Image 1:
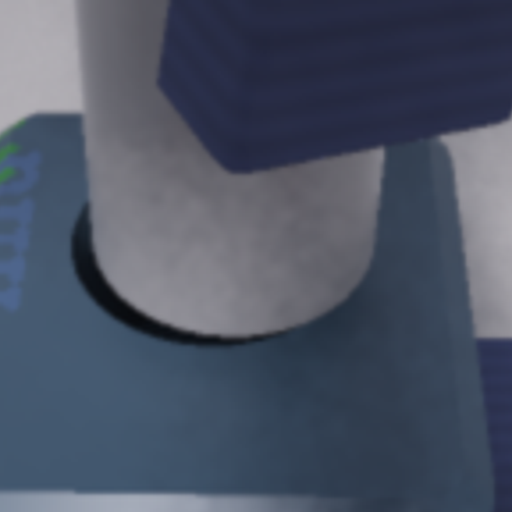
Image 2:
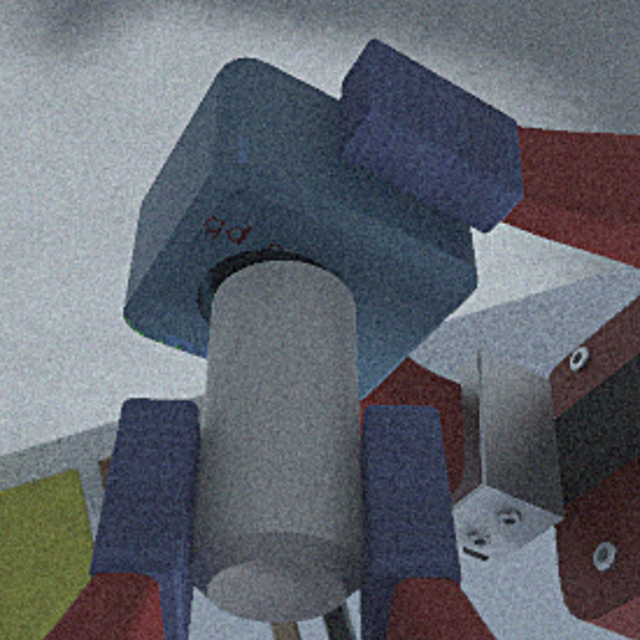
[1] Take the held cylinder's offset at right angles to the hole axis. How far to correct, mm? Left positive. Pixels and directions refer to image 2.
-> 1.8 mm
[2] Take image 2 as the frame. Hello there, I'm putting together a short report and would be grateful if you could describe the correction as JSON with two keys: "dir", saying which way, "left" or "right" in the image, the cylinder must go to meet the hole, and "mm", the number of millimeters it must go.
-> {"dir": "left", "mm": 1.8}
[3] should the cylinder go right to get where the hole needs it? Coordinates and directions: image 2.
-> no
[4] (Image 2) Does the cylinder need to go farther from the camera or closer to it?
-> Farther from the camera, by 0.6 mm.
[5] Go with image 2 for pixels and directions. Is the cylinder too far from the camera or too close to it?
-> Too close to the camera, by 0.6 mm.
